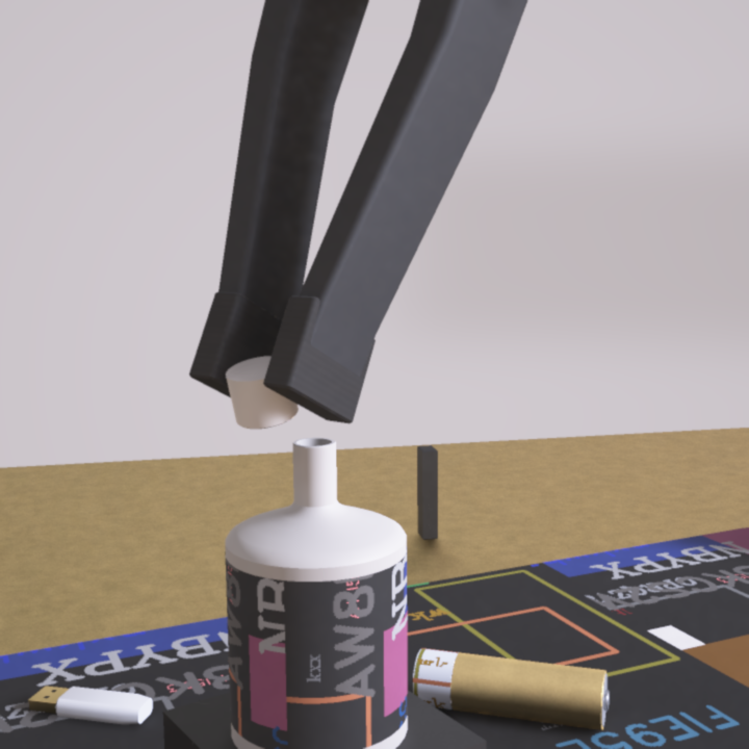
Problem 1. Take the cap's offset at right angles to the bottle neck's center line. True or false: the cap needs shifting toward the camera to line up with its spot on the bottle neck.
False
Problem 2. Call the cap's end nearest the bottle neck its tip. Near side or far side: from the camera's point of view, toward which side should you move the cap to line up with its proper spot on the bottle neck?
Far side
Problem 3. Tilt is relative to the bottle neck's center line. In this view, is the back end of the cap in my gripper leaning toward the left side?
Yes
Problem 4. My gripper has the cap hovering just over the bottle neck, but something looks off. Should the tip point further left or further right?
Further left.
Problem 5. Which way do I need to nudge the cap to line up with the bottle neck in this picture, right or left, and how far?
Right, 10.5 mm
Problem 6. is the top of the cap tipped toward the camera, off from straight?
yes
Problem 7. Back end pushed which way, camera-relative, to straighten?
Away from the camera.
